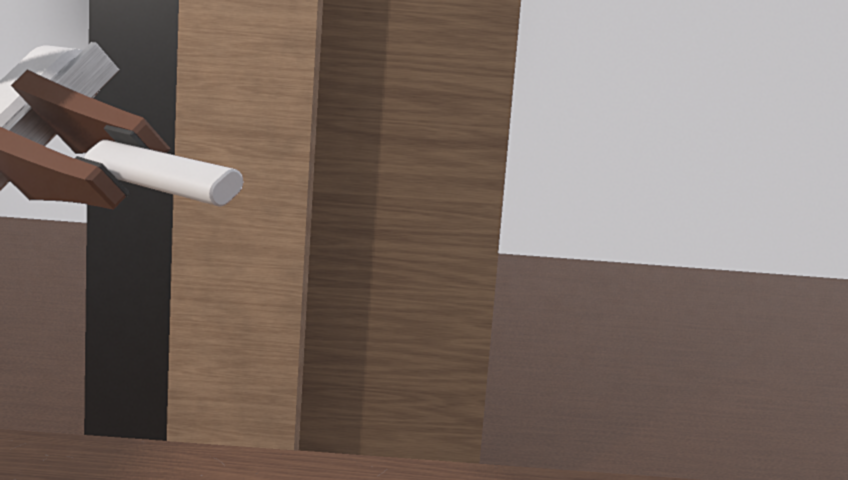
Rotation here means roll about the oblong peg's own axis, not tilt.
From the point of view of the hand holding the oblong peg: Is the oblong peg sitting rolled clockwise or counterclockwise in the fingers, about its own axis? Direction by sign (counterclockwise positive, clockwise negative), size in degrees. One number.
+7.8
